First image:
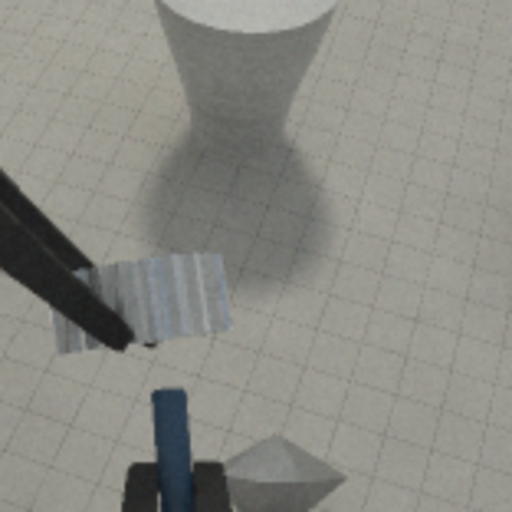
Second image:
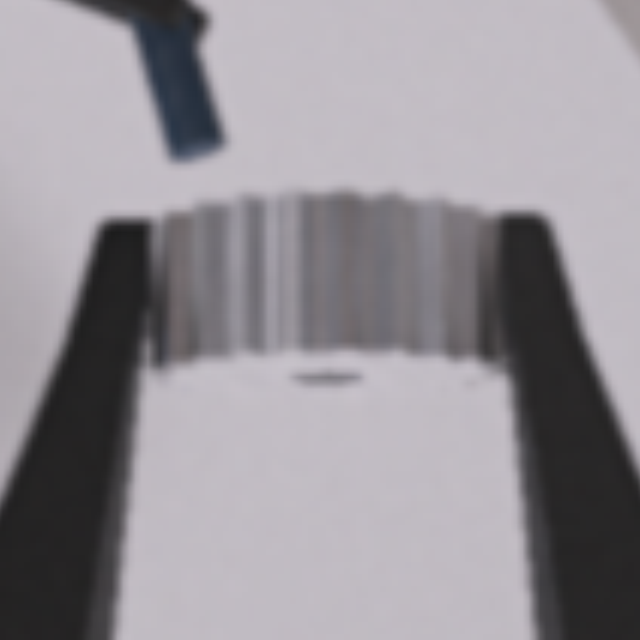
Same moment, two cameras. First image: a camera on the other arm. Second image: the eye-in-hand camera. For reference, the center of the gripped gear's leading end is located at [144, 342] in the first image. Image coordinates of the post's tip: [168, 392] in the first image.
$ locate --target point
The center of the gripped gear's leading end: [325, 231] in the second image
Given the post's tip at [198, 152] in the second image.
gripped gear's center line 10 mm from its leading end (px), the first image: [136, 284]
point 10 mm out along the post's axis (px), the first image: [163, 332]
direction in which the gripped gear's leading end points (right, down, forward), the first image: [0.14, 0.99, -0.04]
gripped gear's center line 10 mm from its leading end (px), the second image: [326, 345]
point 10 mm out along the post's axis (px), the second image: [229, 256]
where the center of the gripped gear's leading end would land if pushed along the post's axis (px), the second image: [288, 111]
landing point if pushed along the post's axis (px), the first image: [149, 407]
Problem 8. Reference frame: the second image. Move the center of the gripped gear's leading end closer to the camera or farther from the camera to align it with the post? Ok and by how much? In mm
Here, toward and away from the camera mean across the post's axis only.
4 mm farther
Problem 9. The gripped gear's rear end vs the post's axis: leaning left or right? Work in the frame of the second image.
left
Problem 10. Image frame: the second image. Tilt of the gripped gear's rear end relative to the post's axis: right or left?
left
